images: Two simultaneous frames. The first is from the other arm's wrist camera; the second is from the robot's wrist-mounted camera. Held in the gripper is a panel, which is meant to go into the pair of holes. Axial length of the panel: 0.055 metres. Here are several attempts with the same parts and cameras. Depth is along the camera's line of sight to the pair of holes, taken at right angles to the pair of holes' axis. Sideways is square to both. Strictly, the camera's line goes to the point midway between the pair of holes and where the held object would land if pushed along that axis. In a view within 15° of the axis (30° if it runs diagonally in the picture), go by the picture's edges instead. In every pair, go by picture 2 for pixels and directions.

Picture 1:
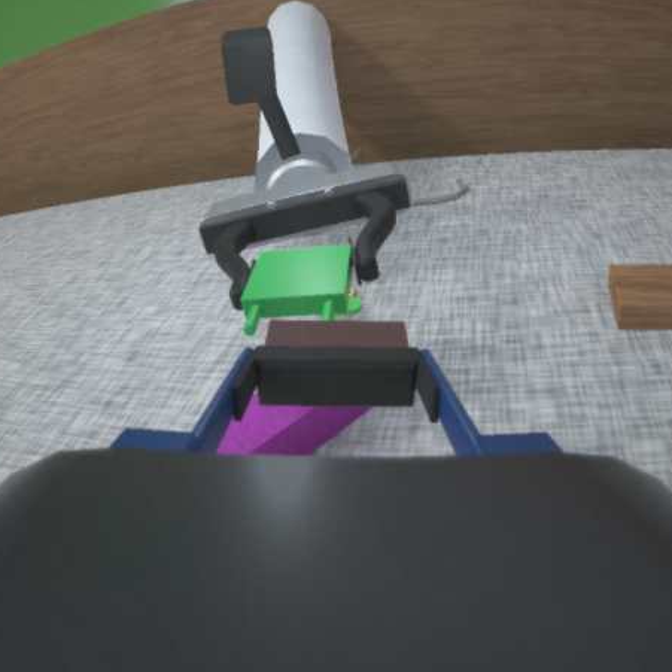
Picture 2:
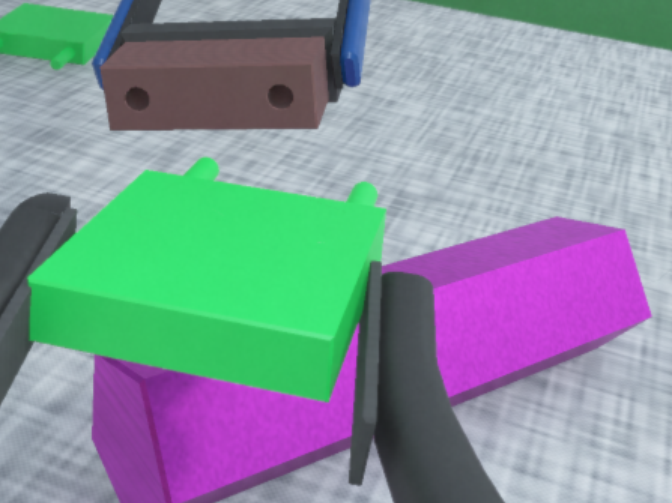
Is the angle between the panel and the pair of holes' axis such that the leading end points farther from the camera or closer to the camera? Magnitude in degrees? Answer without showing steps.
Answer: 2 degrees farther
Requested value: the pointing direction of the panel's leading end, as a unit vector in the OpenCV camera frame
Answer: [0.25, -0.27, 0.93]

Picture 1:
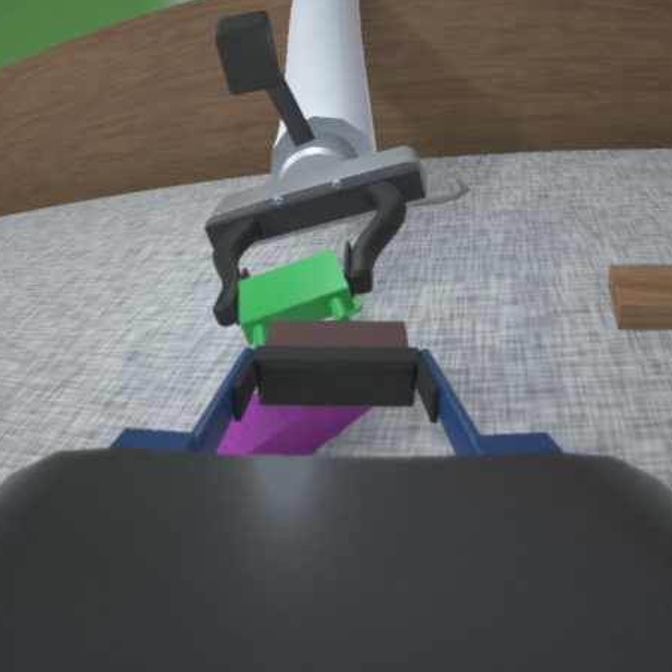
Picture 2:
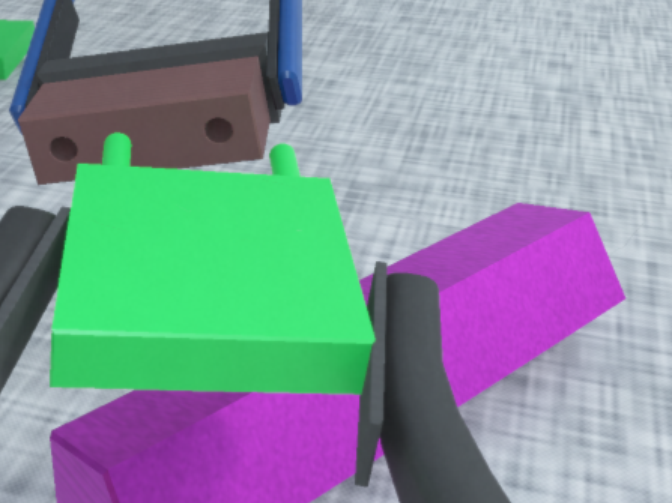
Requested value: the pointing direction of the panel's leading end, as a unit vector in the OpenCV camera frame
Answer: [-0.11, -0.43, 0.89]

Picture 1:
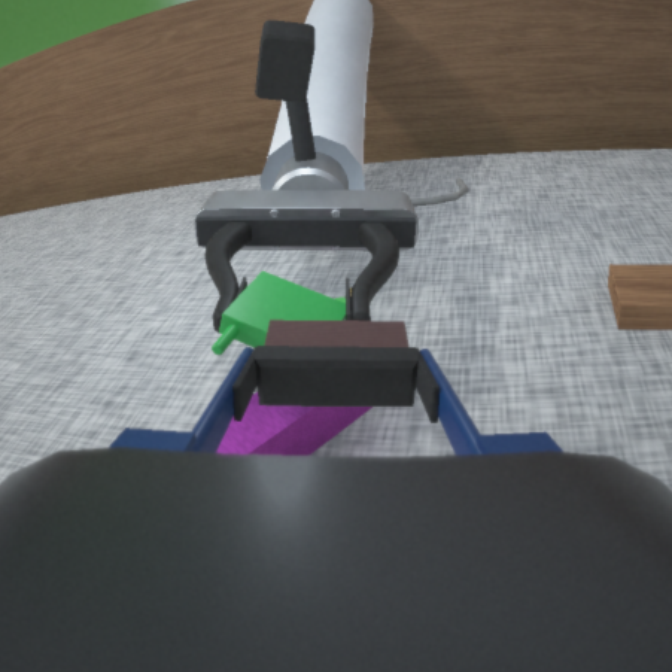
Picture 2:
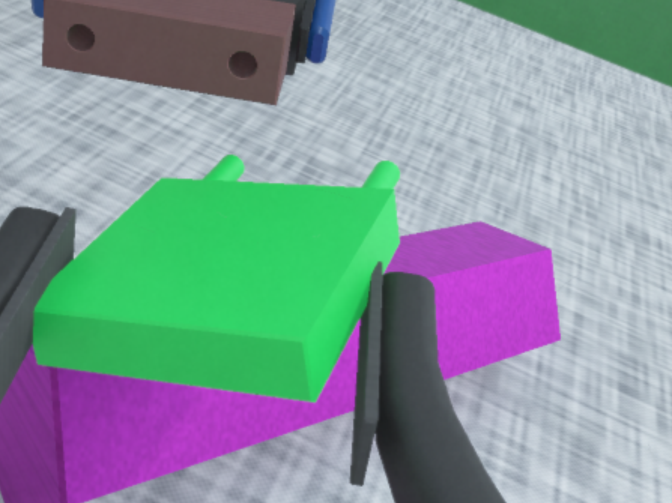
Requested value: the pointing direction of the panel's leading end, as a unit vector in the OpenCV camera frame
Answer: [0.35, -0.35, 0.87]

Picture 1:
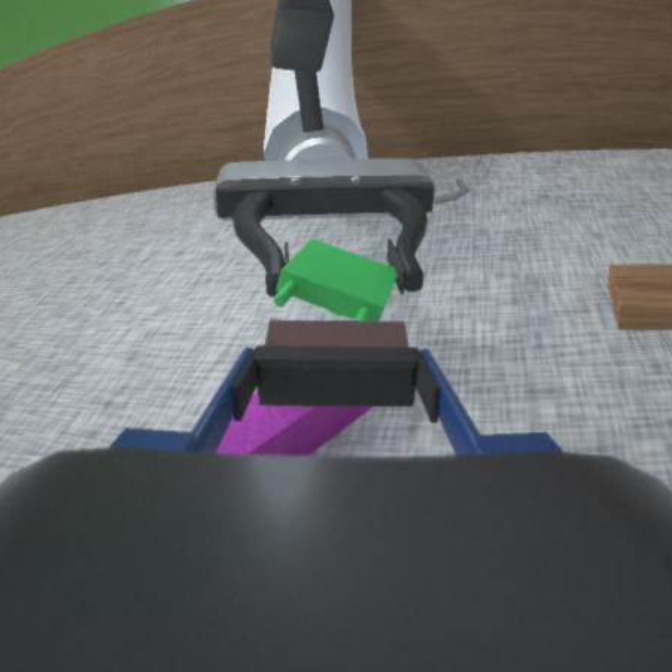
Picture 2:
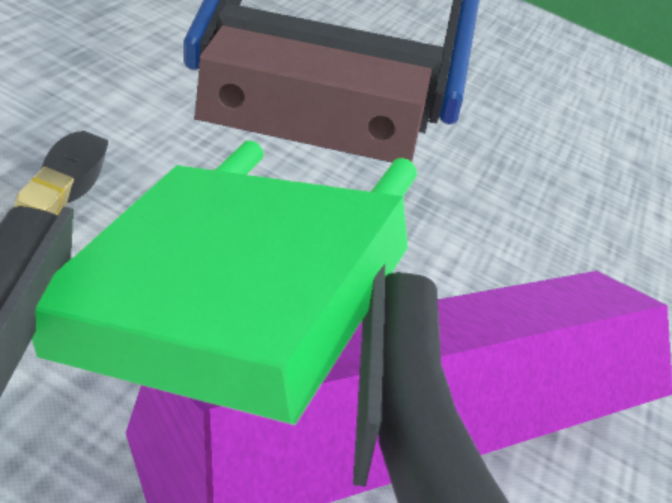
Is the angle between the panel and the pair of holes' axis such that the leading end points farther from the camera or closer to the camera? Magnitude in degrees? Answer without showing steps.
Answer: 7 degrees closer
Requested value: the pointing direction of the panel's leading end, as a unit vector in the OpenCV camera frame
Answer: [0.44, -0.41, 0.80]

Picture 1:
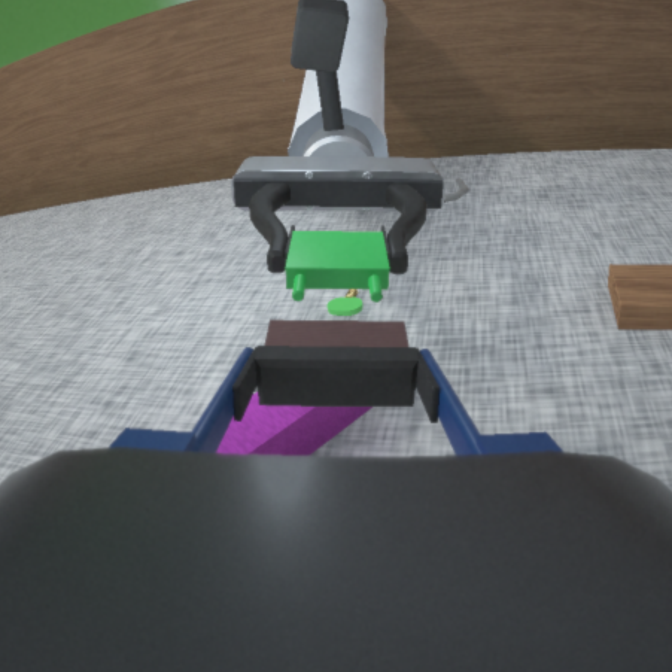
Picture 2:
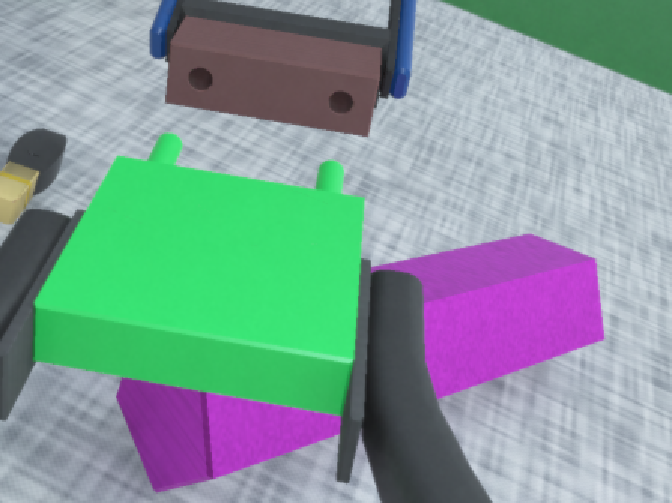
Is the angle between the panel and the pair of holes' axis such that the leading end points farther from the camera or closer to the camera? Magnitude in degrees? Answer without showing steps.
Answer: 0 degrees
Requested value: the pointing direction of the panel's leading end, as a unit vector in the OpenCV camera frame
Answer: [0.10, -0.40, 0.91]

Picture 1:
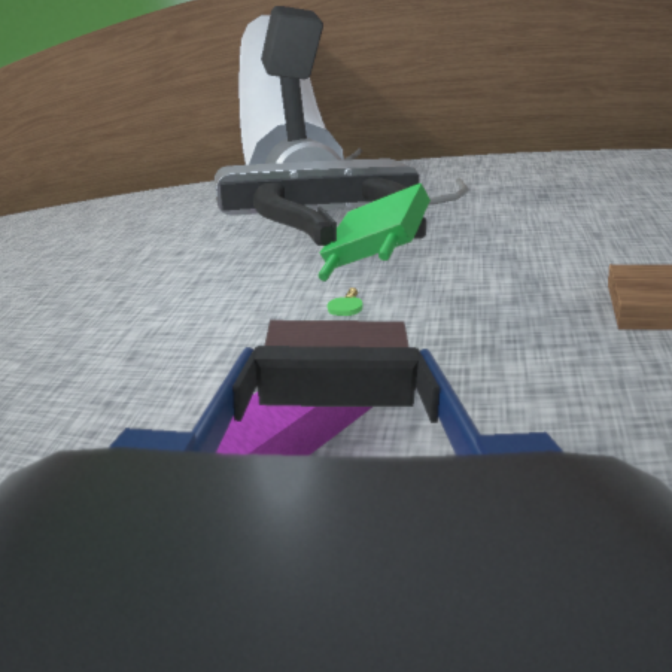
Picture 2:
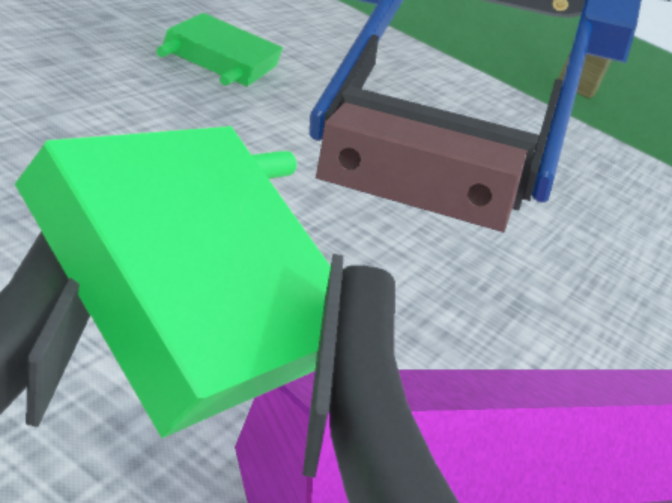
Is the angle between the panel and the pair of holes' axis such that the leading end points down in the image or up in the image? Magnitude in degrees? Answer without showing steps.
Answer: 12 degrees down
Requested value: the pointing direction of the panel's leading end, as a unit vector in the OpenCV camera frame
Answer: [0.58, -0.01, 0.81]
